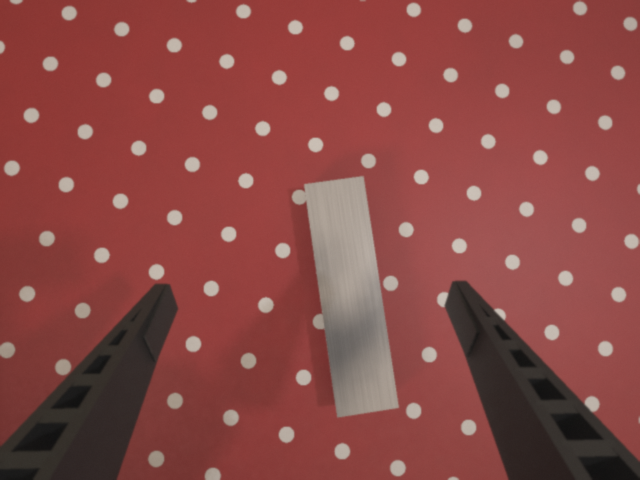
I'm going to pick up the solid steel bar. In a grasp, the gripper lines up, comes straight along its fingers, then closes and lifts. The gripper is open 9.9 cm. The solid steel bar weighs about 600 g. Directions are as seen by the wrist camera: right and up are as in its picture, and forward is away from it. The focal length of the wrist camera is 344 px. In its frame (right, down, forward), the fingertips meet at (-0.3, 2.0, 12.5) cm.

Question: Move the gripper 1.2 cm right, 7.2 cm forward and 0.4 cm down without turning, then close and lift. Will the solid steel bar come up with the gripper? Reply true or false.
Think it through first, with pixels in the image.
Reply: Open fingertips: (249, 283) and (422, 281)
Their height above the table: 1.6 cm
Way in: clear.
The fingers overlap it by 0.7 cm from their tips.
Width at the pads: 3.5 cm
Once gripped, the pads press on it about 10° from head-on.
Weight: about 600 g
Center of mass: (349, 292)
The pads can hold that.
Answer: true

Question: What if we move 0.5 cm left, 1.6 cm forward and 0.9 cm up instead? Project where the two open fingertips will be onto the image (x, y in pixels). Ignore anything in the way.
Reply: (177, 268) and (420, 266)

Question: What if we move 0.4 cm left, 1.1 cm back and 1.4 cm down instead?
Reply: (147, 343) and (447, 339)
